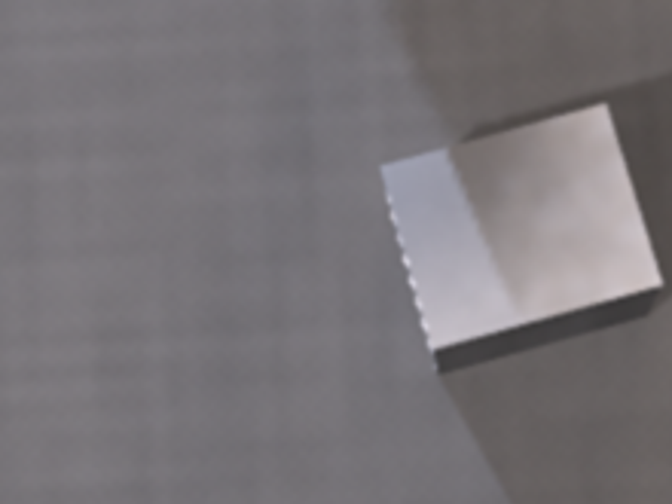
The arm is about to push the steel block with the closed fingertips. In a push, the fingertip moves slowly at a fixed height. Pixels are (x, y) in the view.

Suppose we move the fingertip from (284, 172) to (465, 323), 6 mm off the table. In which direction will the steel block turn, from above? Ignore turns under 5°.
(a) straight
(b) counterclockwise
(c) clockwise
b
